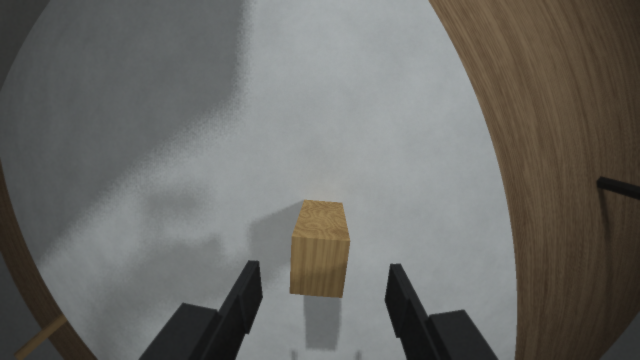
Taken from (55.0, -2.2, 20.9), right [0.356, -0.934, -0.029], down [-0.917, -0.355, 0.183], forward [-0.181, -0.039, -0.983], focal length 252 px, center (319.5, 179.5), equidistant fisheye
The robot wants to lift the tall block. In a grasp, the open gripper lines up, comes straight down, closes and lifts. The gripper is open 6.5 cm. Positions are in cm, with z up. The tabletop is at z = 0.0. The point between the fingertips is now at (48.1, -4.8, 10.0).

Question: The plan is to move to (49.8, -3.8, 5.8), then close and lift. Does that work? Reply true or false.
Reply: true

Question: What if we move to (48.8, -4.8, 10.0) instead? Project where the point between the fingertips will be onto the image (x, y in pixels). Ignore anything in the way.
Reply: (329, 272)

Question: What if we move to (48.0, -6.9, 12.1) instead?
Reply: (366, 319)

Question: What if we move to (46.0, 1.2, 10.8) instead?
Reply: (202, 278)

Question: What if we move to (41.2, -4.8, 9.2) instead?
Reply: (287, 350)

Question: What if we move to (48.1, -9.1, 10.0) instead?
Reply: (398, 303)

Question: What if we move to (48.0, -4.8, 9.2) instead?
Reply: (324, 275)

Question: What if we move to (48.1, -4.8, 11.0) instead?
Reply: (323, 293)

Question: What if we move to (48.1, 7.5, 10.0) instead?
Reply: (125, 195)
